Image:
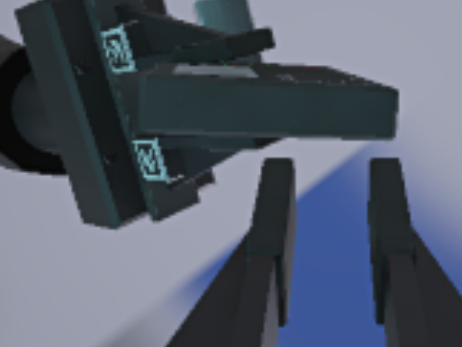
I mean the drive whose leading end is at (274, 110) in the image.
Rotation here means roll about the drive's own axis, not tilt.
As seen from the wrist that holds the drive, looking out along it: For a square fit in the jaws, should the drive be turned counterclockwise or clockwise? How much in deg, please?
Clockwise, 18 deg
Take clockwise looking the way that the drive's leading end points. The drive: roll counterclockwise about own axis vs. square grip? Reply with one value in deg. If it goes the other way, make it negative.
18
